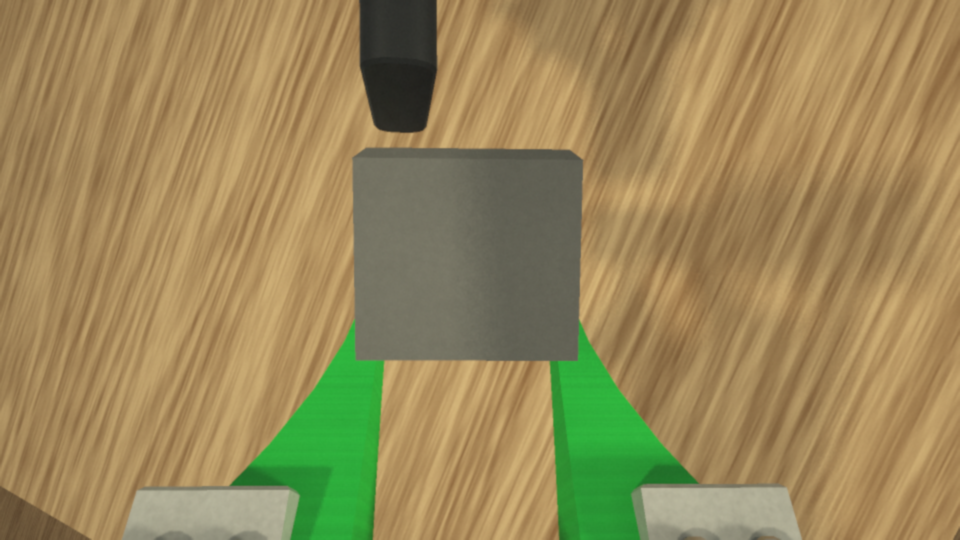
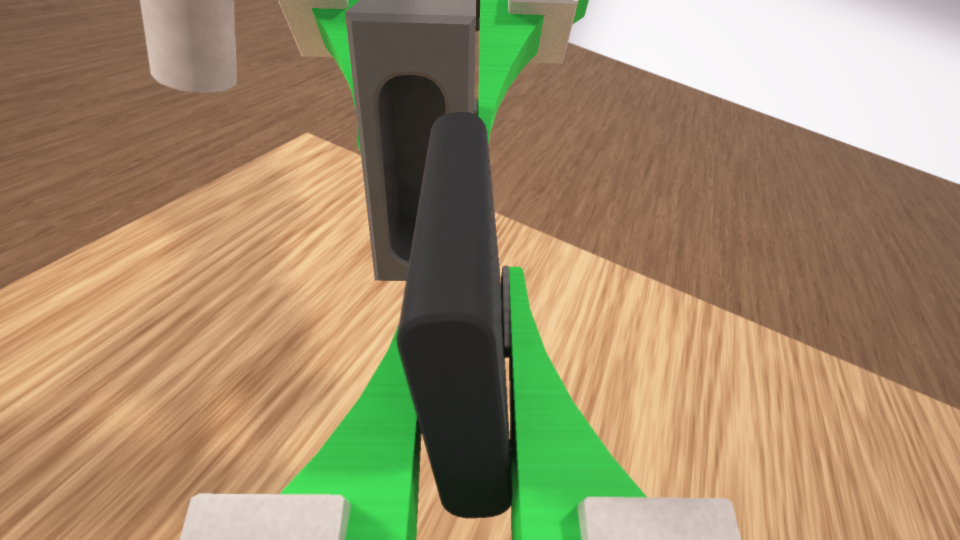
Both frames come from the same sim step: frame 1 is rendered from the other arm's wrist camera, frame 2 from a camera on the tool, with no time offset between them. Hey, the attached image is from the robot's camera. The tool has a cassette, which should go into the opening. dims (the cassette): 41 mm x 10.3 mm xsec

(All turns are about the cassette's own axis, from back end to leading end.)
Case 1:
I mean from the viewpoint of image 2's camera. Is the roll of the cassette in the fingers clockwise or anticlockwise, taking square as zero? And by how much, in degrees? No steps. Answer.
7° anticlockwise

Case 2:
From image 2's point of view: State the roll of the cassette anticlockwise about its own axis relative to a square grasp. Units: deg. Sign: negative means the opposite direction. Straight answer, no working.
7
